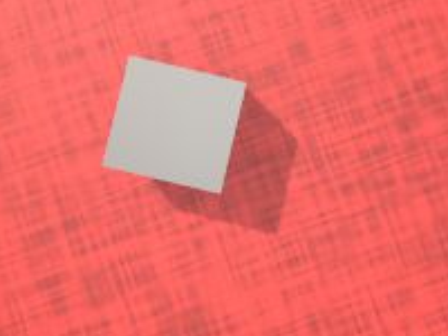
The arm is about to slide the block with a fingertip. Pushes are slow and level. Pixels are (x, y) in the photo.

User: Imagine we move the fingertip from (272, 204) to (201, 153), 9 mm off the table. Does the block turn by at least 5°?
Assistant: Yes.
